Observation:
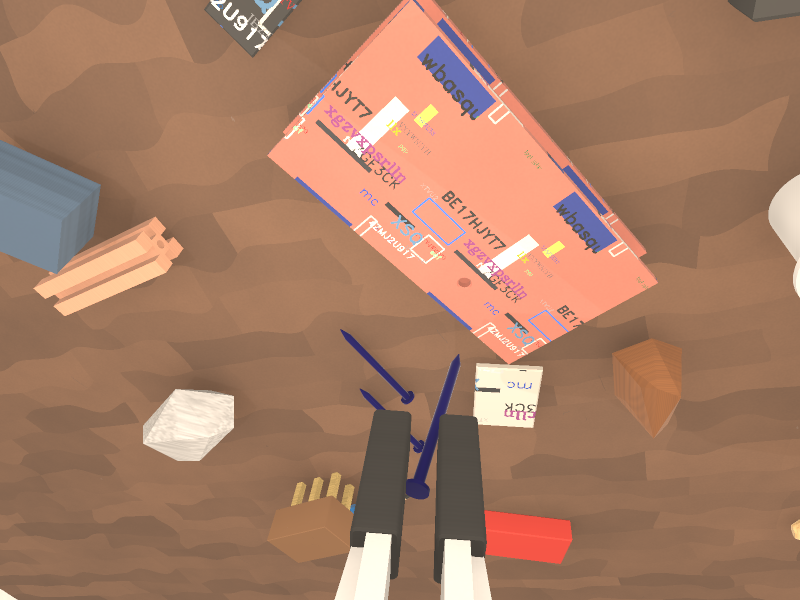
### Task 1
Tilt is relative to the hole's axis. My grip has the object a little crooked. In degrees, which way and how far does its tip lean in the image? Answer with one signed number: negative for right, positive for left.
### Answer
-10.3°

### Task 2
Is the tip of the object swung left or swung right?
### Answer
It's swung right.

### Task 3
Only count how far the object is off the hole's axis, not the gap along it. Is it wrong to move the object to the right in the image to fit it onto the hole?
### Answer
No

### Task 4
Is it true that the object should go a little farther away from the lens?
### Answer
No

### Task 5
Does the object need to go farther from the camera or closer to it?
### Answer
Closer to the camera, by 6.3 mm.
